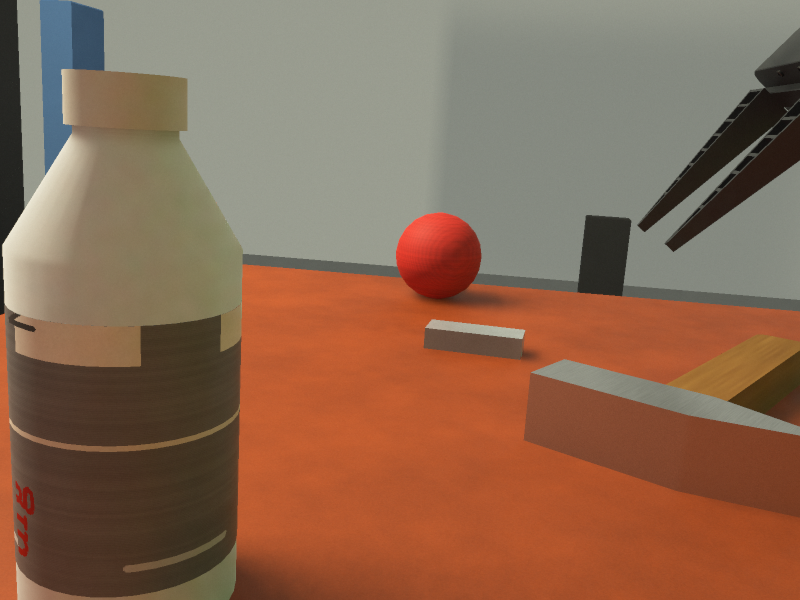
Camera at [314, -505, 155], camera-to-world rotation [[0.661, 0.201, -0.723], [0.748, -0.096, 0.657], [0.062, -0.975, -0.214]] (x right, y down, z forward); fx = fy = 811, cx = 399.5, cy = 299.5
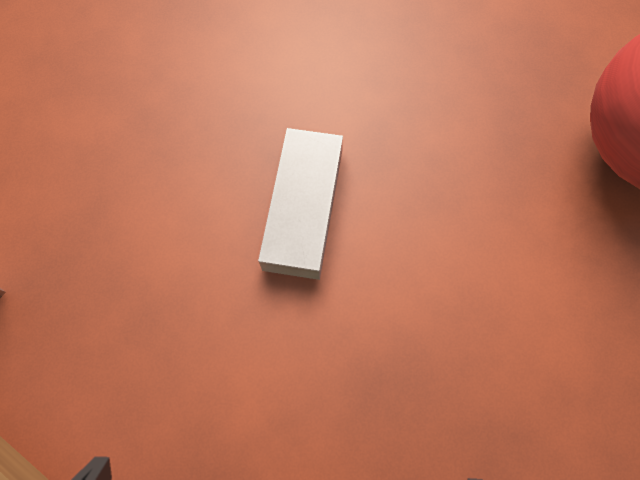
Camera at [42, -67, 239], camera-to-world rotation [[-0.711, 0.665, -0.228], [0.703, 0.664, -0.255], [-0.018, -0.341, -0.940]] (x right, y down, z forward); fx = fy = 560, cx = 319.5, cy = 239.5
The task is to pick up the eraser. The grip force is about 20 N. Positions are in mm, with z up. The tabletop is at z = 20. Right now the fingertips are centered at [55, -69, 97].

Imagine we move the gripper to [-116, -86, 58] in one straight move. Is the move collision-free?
No.

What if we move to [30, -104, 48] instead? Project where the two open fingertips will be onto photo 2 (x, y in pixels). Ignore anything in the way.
[159, 329] and [401, 341]
